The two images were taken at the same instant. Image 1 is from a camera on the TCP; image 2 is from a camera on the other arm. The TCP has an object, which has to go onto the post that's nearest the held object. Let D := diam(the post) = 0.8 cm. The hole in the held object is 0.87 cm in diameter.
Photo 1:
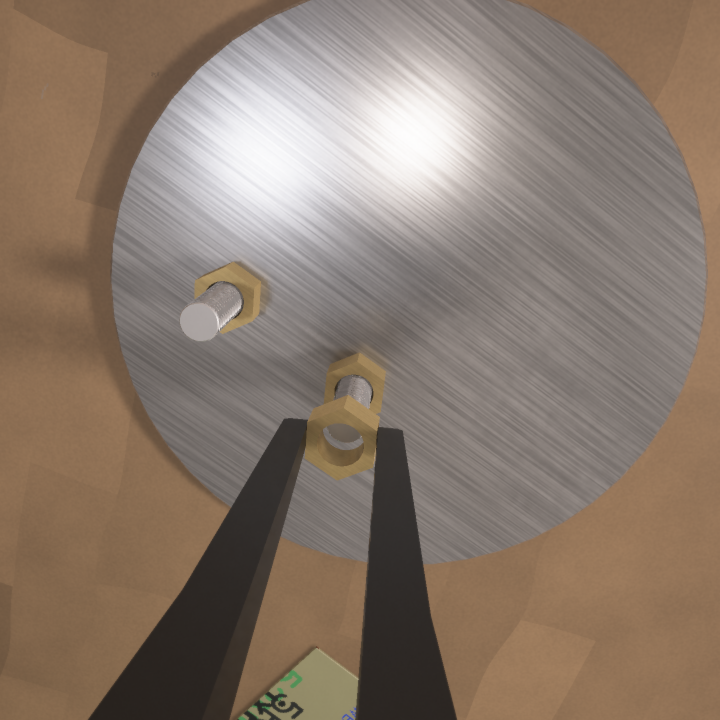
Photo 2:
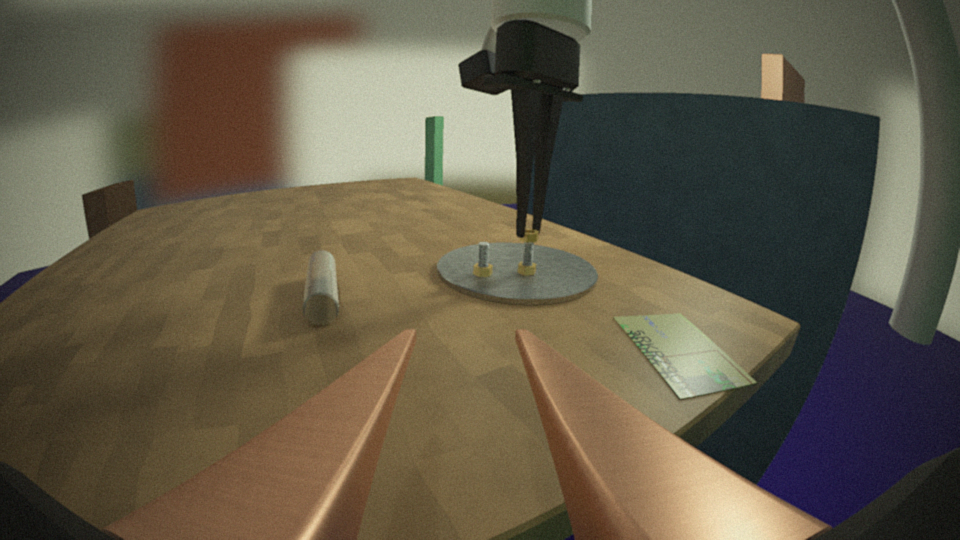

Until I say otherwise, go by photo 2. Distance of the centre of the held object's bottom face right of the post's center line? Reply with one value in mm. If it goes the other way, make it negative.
0
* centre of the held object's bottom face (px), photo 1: (345, 429)
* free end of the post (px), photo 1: (346, 425)
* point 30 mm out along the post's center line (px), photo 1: (326, 506)
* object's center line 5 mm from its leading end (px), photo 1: (341, 440)
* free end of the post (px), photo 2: (528, 242)
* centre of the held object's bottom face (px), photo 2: (529, 240)
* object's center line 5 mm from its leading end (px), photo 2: (529, 233)
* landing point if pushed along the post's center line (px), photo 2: (528, 242)
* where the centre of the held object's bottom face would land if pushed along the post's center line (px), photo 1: (346, 425)
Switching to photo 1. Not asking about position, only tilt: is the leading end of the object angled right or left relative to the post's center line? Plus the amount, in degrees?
2 degrees right
